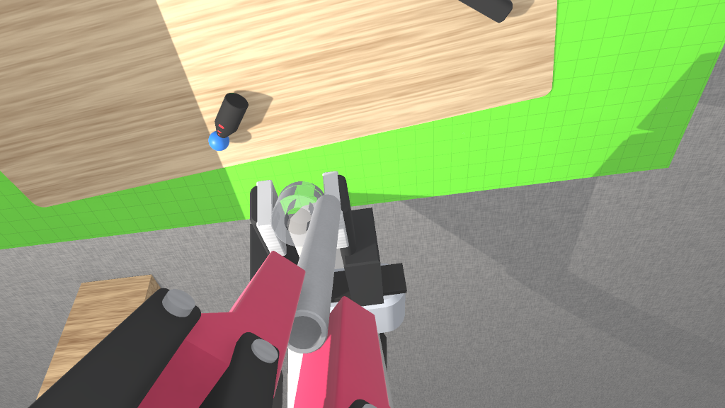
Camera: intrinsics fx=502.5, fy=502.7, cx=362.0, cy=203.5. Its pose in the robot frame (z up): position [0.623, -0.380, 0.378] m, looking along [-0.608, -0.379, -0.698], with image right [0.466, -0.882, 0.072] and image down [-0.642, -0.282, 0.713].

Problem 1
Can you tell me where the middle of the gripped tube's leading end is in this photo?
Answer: [328, 207]
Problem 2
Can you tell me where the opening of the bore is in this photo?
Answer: [298, 221]
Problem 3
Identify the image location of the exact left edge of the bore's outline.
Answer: [284, 219]
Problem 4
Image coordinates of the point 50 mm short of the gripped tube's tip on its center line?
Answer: [319, 249]
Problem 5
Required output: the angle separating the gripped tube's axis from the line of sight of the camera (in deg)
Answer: 16 degrees
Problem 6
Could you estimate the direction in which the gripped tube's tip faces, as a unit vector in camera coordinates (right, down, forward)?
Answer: [-0.01, -0.27, 0.96]
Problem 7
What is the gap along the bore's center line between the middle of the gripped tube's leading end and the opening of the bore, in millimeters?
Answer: 0.4 mm
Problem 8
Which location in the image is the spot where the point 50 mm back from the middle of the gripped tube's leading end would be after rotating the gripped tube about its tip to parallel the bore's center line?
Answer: [324, 252]
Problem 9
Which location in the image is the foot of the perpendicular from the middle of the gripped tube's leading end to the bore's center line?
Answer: [298, 221]
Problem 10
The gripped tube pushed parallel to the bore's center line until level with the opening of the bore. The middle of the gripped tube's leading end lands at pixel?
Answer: [328, 206]
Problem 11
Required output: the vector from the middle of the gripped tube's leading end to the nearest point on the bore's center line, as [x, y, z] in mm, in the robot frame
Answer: [-10.6, 8.9, 2.6]
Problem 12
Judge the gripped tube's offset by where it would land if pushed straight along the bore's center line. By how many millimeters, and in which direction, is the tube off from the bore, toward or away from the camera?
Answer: 8.4 mm toward the camera
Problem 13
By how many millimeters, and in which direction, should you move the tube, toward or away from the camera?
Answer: 8.4 mm away from the camera
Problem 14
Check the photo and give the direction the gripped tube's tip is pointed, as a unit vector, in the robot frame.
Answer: [-0.42, -0.28, -0.86]
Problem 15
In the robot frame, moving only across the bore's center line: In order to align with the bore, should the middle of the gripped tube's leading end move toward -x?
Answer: Yes
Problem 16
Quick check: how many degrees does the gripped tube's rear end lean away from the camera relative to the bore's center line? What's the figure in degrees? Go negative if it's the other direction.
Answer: -1
